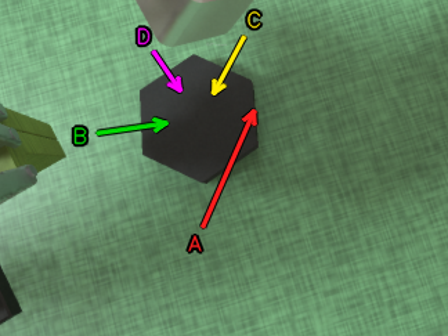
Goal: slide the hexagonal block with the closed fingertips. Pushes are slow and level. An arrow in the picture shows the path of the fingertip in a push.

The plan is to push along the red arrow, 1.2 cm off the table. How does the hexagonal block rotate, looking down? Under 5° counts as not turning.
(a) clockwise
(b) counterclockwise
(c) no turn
b
